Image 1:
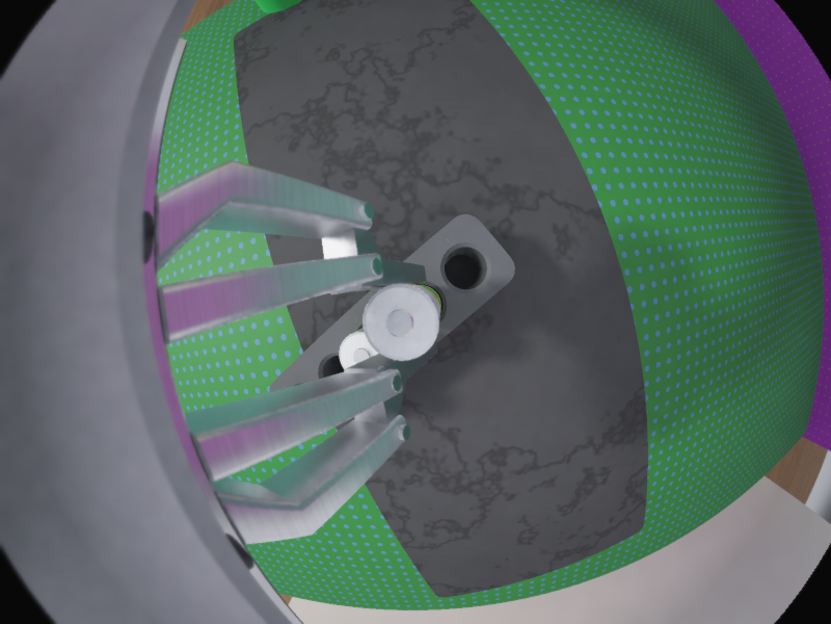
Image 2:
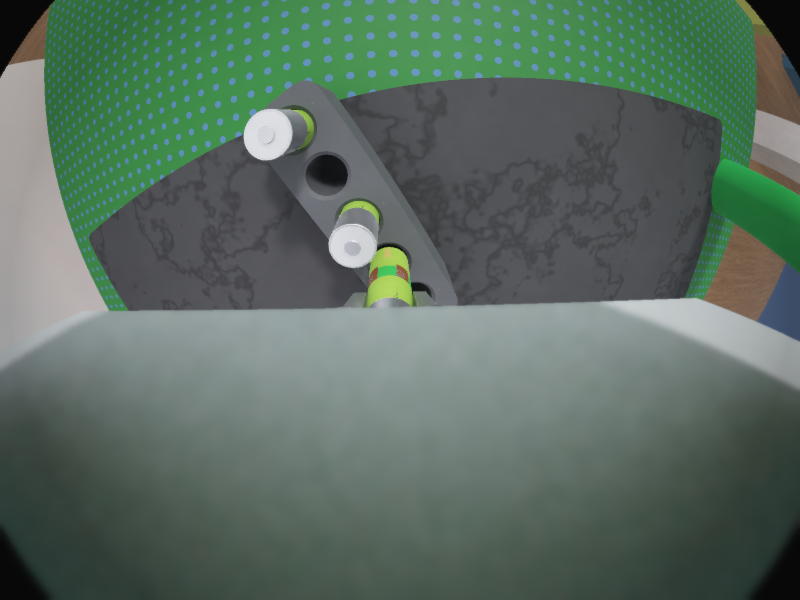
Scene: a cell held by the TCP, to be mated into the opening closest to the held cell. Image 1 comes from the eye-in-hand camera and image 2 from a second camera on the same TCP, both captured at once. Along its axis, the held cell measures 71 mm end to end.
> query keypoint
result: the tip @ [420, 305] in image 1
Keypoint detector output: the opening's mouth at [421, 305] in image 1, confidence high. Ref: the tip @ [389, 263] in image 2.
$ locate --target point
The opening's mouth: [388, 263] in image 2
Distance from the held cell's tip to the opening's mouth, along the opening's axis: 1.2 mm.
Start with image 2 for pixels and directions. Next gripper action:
It's lined up and straight, so guide it straight in.

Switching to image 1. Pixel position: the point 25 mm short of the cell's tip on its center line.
[415, 309]

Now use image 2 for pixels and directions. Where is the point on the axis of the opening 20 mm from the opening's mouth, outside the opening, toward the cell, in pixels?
[389, 282]

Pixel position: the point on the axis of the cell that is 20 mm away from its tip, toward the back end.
[389, 283]

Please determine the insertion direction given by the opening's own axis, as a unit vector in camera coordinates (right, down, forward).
[-0.04, -0.59, 0.81]

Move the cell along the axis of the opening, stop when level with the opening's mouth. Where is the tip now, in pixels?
[389, 262]

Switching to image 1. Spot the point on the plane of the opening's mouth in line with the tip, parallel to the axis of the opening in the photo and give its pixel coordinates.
[420, 305]
